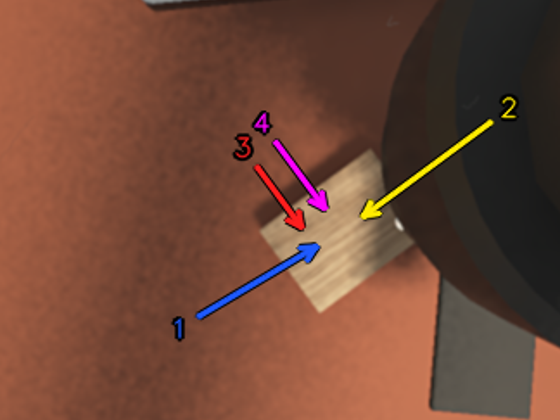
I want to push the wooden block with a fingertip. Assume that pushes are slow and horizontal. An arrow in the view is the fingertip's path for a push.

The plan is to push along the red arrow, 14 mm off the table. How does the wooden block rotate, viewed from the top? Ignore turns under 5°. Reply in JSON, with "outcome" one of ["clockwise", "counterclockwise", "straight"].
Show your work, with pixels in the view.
The push goes from (257, 167) to (301, 227).
In the view, it goes mostly down.
The center of mass is at (343, 230).
The push's line passes left of the center of mass.
Pushing down, left of the center of mass, turns it counterclockwise.
Answer: {"outcome": "counterclockwise"}
